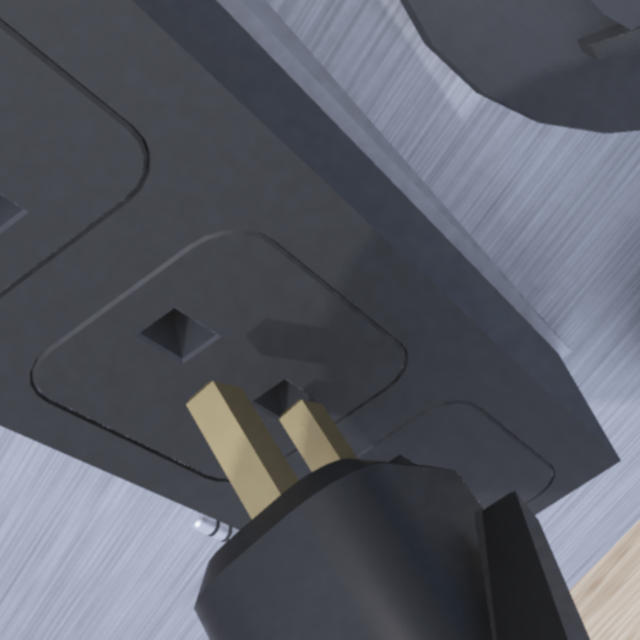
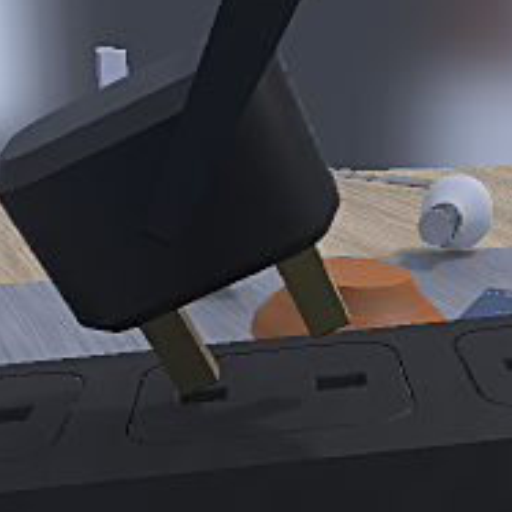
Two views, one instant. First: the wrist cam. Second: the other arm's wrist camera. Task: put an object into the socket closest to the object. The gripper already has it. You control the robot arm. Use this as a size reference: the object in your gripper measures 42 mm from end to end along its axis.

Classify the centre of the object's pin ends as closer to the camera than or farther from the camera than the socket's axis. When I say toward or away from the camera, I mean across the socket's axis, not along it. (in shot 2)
closer

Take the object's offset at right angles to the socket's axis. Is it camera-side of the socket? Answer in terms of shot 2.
Yes.

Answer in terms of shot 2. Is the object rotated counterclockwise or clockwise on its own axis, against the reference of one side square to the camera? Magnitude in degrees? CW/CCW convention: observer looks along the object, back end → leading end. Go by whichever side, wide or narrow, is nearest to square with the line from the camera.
clockwise, 10.6 degrees

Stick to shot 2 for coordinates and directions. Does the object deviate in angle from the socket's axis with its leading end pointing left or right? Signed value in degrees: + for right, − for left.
19.5

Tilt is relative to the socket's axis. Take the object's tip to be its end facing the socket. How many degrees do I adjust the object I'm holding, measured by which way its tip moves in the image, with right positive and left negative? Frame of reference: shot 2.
-19.5°

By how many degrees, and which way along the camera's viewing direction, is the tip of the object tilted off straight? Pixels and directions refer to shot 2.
6.9° away from the camera

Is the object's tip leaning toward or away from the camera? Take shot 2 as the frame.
It's leaning away from the camera.

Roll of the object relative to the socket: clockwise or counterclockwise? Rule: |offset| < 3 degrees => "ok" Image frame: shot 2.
ok
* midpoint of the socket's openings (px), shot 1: (235, 371)
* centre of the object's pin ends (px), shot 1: (259, 401)
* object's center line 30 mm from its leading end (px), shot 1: (396, 622)
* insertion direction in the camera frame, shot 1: [-0.31, -0.62, 0.72]
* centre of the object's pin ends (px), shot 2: (265, 356)
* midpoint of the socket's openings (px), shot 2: (271, 387)
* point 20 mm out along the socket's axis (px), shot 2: (255, 262)
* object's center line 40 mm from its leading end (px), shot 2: (131, 108)
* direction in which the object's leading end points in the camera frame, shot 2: [0.38, 0.74, 0.56]
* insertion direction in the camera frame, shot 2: [0.07, 0.89, 0.46]
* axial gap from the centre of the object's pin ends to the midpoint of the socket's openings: 6.1 mm
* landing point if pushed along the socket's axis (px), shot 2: (270, 392)
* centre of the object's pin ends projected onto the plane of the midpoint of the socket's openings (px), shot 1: (249, 362)
